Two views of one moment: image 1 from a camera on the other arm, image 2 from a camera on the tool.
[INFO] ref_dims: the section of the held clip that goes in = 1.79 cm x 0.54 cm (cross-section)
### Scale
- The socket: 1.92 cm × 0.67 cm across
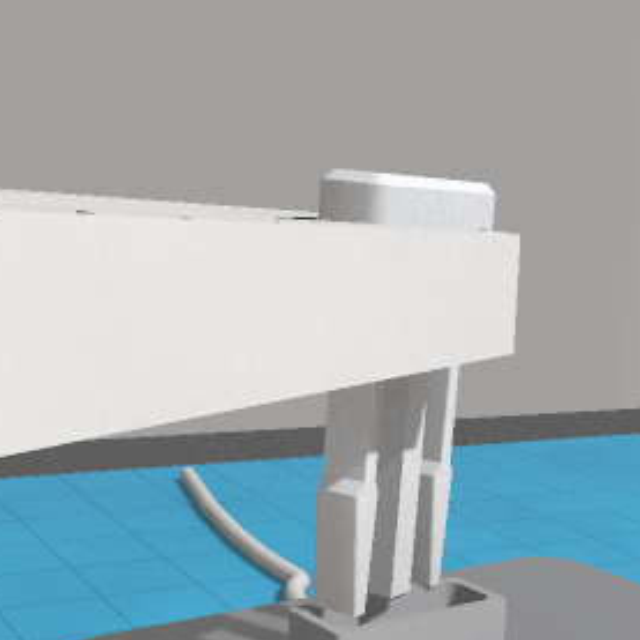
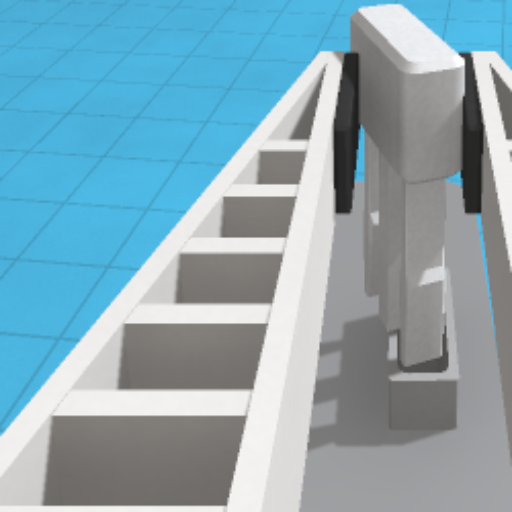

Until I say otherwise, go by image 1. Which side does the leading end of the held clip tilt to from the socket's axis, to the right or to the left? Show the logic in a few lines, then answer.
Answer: Leading end at (377, 593)
30 mm back along its center line: (402, 305)
If it were straight, that would be at (391, 305)
The difference has a component of 10.7 px to the right
At about 10.08 px/mm, that's 10.7 / 10.08 = 1.1 mm
Its tail end leans asin(1.1 / 30) = 2° that way, so its leading end points to the left
So: Left

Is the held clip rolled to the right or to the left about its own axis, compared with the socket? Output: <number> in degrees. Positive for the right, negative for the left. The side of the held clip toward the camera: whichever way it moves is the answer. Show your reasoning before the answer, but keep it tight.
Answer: Across its leading end, its midline runs from (356, 587) to (399, 599)
Matched to the socket, that would run from (362, 586) to (393, 601)
So it's rolled about 21° to the right
So: 21

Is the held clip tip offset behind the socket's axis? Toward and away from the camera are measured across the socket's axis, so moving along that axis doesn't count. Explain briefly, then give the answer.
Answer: Image 1: leading end at (377, 593), socket at (400, 603)
Image 2: leading end at (401, 321), socket at (421, 319)
Let g be the gap along the axis, d the offset away from image 1's camera, and s the offset to the right in image 1
s ≈ -2.4 mm
In image 1 it looks 0.9 mm out along the axis: 0.95 g + 0.32 d = 0.9
In image 2 it looks -2.8 mm across the axis (right is positive): -0.82 d + 0.58 s = -2.8
Solving: g = 0.4 mm, d = 1.7 mm
So: Yes

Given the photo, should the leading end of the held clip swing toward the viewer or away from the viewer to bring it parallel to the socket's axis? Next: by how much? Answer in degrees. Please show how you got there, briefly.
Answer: Leading end at (377, 593)
30 mm back along its center line: (402, 305)
If it were straight, that would be at (391, 305)
The difference has a component of 0.5 px away from the viewer
At about 1.1 px/mm, that's 0.5 / 1.1 = 0.5 mm
Its tail end leans asin(0.5 / 30) = 1° that way, so its leading end points toward the viewer
So: Away, 1 deg

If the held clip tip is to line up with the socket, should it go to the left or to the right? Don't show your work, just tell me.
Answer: Right

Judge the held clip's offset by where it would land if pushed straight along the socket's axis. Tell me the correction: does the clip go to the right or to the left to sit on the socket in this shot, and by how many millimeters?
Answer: To the right, 2.4 millimeters

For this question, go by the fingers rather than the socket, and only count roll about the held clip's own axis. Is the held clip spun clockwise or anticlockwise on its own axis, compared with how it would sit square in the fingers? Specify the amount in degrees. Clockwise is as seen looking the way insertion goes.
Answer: Anticlockwise, 22 deg
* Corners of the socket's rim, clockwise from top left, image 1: (303, 609), (453, 581), (493, 597), (341, 629)
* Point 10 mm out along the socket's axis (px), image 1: (405, 509)
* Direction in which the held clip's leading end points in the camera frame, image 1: [-0.10, 0.98, 0.18]
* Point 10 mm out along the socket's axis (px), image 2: (421, 257)
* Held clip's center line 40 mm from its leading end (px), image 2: (404, 50)
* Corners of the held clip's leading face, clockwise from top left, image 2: (363, 290), (398, 281), (442, 356), (404, 367)
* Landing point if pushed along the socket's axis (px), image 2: (401, 323)
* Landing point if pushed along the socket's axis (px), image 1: (377, 597)
